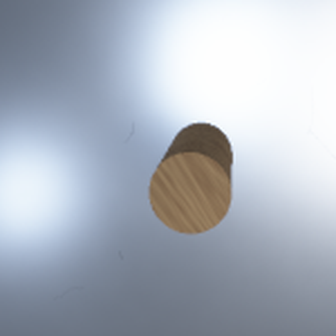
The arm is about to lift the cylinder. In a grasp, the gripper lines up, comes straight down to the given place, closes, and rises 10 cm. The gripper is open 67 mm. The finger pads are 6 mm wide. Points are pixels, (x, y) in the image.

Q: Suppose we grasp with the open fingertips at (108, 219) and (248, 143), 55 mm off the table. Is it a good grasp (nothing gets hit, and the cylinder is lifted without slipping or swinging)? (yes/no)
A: yes
